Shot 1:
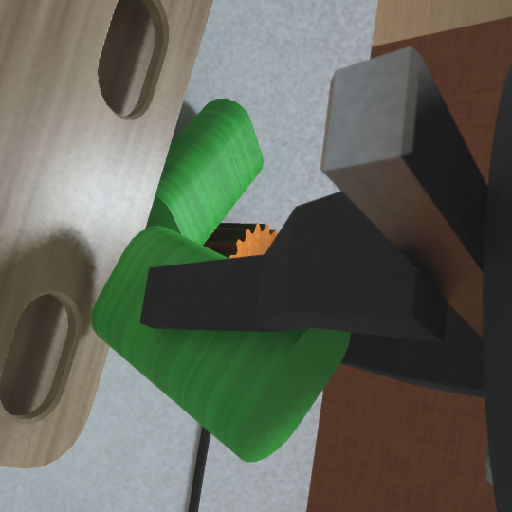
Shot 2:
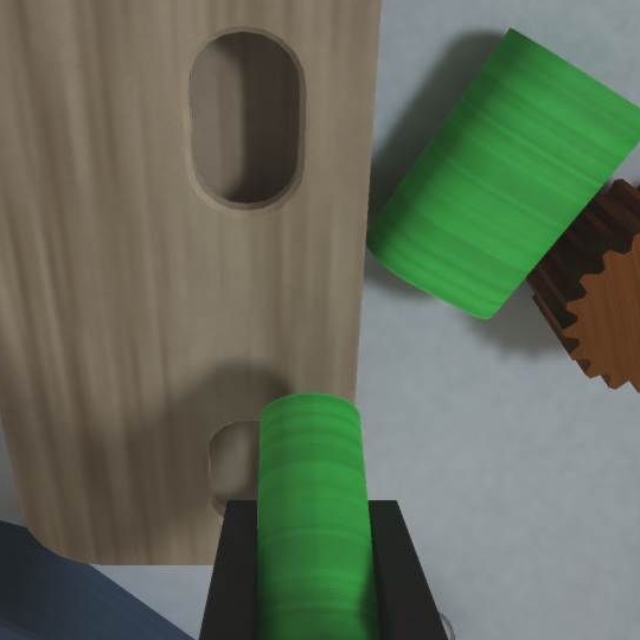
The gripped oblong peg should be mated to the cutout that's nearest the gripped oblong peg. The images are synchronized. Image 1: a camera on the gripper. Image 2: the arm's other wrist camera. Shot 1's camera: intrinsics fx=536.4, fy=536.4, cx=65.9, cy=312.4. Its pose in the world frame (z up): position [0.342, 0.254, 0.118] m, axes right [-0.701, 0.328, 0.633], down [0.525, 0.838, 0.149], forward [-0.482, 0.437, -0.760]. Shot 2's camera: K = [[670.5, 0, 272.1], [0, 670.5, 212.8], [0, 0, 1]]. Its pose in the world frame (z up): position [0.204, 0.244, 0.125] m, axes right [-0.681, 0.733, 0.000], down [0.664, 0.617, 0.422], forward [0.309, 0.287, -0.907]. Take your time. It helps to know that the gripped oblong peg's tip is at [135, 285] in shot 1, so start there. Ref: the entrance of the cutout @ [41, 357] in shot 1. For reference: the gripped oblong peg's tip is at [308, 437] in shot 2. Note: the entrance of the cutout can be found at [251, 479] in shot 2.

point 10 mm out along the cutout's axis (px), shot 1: [68, 367]
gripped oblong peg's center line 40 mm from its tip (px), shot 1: [266, 372]
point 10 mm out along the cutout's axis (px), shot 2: [249, 517]
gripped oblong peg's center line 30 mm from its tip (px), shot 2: [314, 621]
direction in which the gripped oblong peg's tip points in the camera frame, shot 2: [0.01, -0.68, 0.73]
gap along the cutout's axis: 12.0 mm
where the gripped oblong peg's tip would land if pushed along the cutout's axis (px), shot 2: [306, 394]
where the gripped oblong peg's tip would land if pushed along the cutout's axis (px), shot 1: [101, 280]

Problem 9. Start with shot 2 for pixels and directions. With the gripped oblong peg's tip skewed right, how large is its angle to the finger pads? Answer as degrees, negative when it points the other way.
1

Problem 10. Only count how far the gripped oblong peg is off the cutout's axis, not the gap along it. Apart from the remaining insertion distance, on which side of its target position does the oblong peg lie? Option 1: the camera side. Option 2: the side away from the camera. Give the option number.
1

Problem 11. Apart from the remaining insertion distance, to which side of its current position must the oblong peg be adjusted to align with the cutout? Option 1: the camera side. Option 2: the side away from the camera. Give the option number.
2

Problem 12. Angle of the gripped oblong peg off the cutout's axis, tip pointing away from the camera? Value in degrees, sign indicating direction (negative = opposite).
-18

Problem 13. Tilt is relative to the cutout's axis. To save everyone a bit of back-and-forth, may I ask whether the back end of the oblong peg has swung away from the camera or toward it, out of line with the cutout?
Away

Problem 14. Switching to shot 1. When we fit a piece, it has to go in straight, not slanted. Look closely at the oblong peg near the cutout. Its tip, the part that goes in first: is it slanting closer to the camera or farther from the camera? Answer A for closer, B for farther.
B

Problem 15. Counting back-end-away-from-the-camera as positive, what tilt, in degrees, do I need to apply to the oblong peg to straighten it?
2 degrees

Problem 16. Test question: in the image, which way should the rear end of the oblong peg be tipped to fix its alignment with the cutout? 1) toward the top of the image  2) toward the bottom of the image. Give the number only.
1
